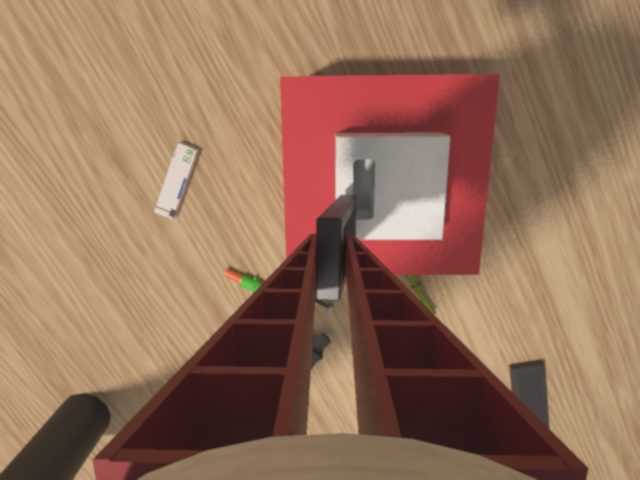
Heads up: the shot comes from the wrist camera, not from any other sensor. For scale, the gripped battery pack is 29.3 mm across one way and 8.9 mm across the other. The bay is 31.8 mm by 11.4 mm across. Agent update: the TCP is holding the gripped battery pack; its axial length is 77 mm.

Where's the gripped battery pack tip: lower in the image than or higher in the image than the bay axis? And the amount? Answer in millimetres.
15.0 mm lower

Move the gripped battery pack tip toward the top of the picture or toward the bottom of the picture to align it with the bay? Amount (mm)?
15.0 mm up

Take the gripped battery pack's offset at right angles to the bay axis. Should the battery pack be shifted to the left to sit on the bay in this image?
No

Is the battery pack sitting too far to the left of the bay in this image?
Yes

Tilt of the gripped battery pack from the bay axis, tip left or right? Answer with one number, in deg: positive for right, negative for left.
7

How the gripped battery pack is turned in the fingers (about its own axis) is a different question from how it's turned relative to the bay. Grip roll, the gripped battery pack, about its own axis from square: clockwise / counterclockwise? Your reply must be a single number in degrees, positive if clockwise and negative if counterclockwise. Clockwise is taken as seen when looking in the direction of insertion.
0

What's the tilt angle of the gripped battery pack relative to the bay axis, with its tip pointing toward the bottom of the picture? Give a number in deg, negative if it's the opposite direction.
6

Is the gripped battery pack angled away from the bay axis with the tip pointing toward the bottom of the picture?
yes

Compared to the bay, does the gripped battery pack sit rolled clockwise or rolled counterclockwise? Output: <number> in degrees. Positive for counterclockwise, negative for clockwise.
-1
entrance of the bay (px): (363, 190)
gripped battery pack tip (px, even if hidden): (347, 223)
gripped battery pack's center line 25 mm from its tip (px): (342, 232)
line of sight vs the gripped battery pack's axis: 11 deg
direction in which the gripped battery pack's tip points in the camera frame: [0.14, -0.20, 0.97]
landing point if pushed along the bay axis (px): (346, 218)
